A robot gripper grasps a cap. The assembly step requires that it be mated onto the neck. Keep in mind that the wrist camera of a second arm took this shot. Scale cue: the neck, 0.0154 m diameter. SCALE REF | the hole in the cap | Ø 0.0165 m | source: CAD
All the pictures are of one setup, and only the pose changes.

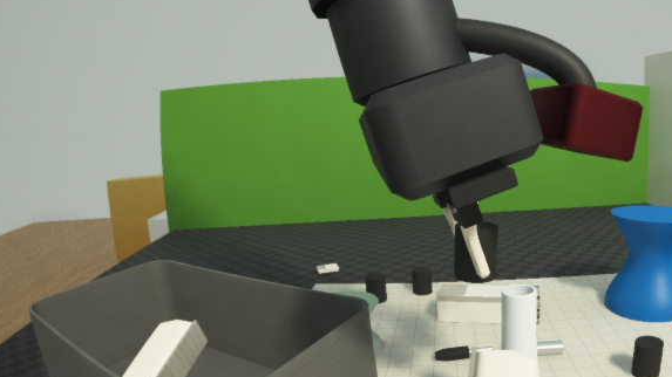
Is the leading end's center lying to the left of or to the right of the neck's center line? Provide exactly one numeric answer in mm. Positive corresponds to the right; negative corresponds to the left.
-19.6

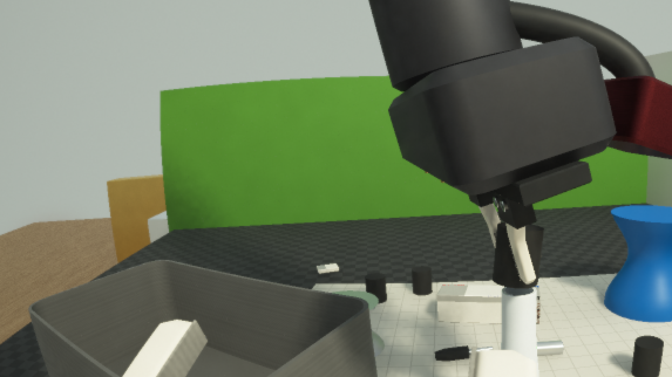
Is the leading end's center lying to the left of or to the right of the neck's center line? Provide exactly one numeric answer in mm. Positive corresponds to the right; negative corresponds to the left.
-1.8

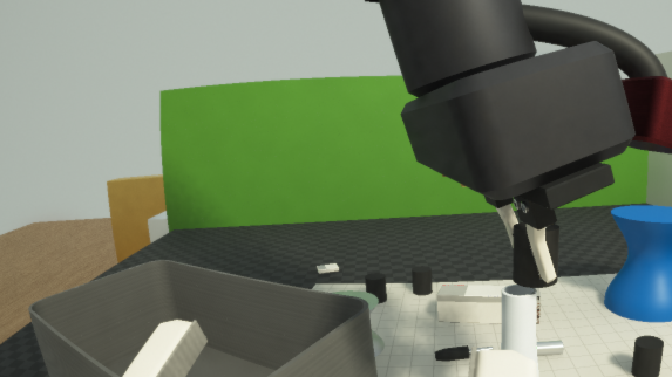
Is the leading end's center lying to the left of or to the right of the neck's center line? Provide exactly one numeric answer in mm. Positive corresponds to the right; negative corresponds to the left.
6.9

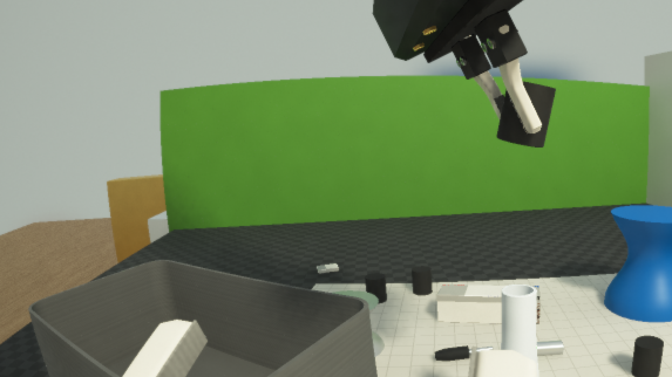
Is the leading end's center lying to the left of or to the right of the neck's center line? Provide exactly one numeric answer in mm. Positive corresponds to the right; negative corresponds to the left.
0.1

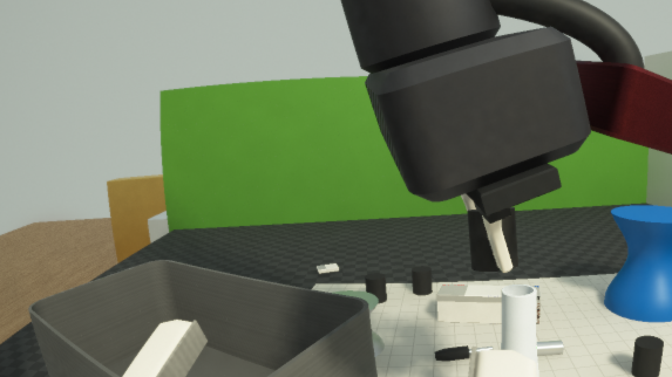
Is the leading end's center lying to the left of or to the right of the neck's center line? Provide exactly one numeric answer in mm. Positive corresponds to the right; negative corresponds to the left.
-10.1

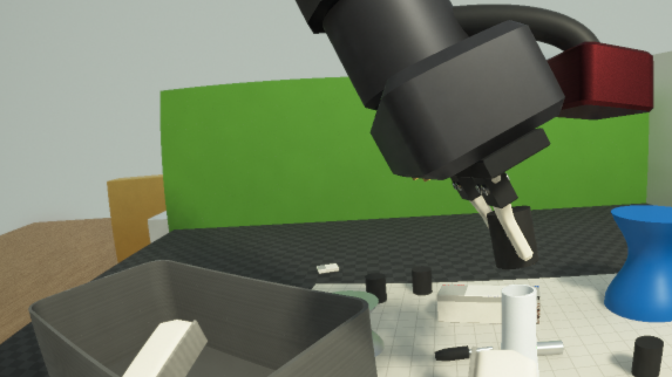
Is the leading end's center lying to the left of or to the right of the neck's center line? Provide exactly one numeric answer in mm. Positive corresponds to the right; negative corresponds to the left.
-0.7

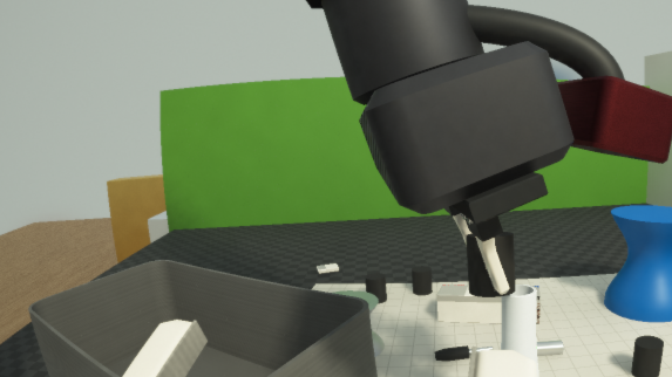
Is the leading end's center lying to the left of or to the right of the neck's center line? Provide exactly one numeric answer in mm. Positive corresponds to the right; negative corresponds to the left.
-11.4

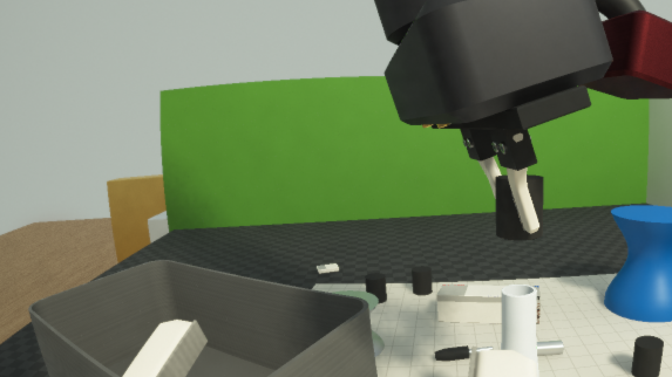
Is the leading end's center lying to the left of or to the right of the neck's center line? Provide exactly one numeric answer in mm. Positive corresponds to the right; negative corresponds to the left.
0.0
